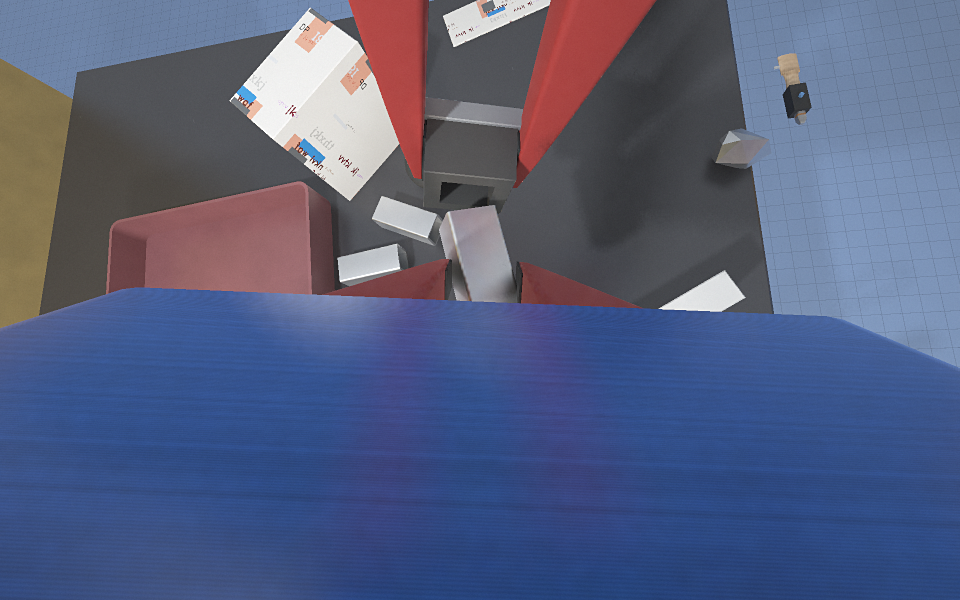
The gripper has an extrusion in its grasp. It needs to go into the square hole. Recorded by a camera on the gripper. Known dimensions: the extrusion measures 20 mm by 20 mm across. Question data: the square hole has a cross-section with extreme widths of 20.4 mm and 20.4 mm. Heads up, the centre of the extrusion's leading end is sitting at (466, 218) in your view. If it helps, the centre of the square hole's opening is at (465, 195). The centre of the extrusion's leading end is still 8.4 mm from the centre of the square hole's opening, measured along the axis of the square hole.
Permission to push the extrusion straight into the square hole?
No. Tilt the extrusion's tail end 17 degrees left, pivoting on its tip. Twist it 7 degrees counterclockwise, as seen from its tail end. Shift the extrusion 0.6 mm left and 3.2 mm towards the camera. Then slide it straight in.
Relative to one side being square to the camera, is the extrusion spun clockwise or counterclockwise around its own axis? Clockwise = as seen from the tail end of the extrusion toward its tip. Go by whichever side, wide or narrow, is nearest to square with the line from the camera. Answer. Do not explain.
Clockwise
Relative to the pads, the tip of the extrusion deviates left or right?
Left
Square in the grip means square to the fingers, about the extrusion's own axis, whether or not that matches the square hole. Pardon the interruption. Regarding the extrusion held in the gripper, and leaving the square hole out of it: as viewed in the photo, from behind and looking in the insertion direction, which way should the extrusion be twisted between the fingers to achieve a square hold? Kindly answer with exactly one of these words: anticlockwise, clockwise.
anticlockwise
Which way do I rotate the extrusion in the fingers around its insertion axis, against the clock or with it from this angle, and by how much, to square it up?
Against the clock, 15°
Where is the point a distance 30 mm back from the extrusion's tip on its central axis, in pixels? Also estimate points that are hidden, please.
(484, 289)
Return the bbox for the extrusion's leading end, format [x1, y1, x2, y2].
[438, 204, 496, 230]
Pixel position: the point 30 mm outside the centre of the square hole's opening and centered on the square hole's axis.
(462, 267)
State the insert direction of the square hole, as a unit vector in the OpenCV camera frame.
[0.04, -0.98, 0.18]
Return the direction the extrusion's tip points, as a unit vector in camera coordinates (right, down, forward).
[-0.25, -0.96, 0.14]
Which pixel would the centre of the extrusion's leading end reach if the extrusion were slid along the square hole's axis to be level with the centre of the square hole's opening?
(467, 198)
